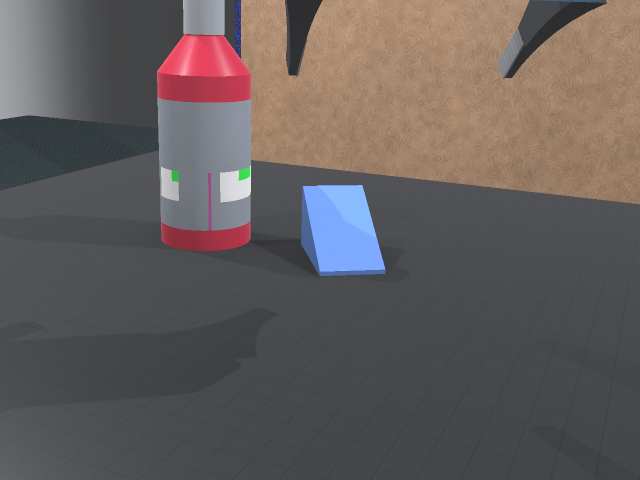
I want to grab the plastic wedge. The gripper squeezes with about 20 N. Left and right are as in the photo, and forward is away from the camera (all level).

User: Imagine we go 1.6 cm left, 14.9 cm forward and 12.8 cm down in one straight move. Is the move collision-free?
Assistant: Yes.
